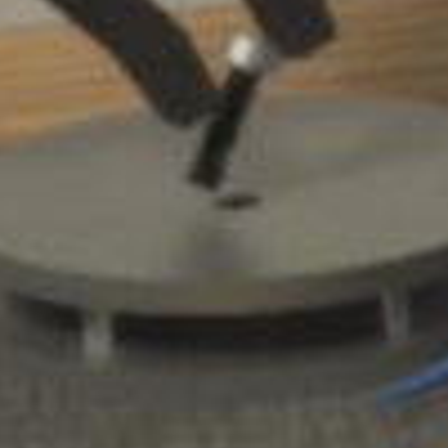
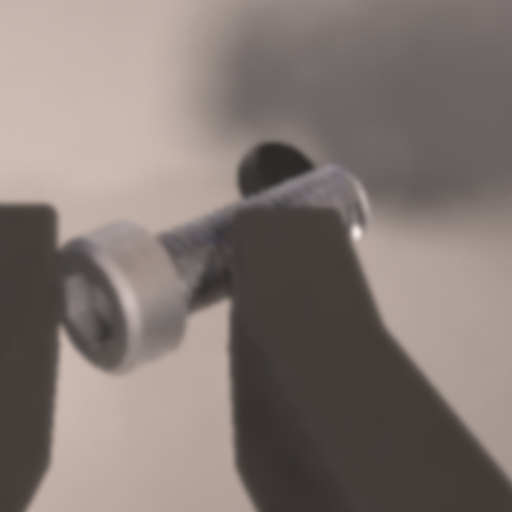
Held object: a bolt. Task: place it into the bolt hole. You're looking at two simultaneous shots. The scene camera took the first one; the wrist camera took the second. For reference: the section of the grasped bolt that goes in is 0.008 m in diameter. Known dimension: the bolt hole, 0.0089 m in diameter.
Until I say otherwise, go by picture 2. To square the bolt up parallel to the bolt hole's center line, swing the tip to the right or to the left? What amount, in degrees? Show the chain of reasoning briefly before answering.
Tip at (342, 203)
30 mm back along its center line: (92, 308)
If it were straight, that would be at (234, 342)
The difference has a component of 160.6 px to the left
At about 11.42 px/mm, that's 160.6 / 11.42 = 14.1 mm
Its rear end leans asin(14.1 / 30) = 28° that way, so its tip points to the right
Answer: left, 28°

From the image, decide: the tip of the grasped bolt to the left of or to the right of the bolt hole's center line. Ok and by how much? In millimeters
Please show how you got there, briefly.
Tip at (342, 203), bolt hole at (278, 183)
Gap along the axis ≈ 4.0 mm
Pushed straight in, it lands at (353, 188)
Its miss has a component of 76.1 px to the right
Scale that way ≈ 9.88 px/mm
Offset = 76.1 / 9.88 = 7.7 mm
Answer: right, 7.7 mm
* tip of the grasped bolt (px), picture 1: (198, 190)
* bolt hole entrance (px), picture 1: (237, 202)
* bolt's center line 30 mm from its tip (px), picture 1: (257, 40)
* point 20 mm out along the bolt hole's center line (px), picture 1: (230, 100)
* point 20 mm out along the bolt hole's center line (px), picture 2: (206, 264)
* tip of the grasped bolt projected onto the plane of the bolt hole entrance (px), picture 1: (200, 211)

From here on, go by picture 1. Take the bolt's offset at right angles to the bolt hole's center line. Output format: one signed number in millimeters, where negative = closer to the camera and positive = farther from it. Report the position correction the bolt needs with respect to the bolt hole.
3.5

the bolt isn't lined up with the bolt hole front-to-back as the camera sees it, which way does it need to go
back, away from the camera
